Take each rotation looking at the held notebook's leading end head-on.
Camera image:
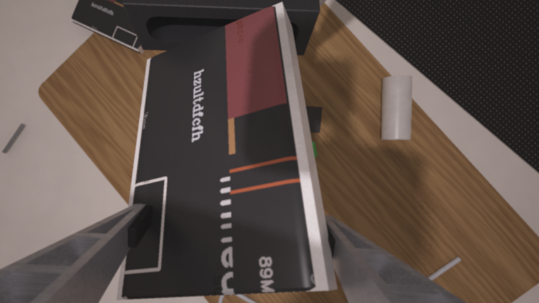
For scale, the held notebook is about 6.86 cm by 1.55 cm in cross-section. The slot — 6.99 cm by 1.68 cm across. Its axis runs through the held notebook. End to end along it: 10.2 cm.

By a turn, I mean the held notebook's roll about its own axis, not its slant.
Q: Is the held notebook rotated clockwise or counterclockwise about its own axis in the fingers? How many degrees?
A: 28 deg clockwise
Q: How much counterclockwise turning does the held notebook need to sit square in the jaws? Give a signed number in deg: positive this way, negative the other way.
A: 28
